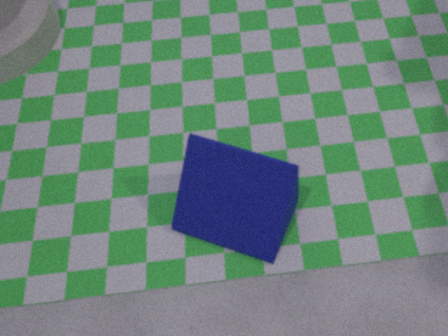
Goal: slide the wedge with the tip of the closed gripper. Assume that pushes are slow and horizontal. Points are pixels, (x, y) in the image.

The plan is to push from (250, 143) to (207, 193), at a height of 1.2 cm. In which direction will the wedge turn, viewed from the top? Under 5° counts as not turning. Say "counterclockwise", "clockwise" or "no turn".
counterclockwise
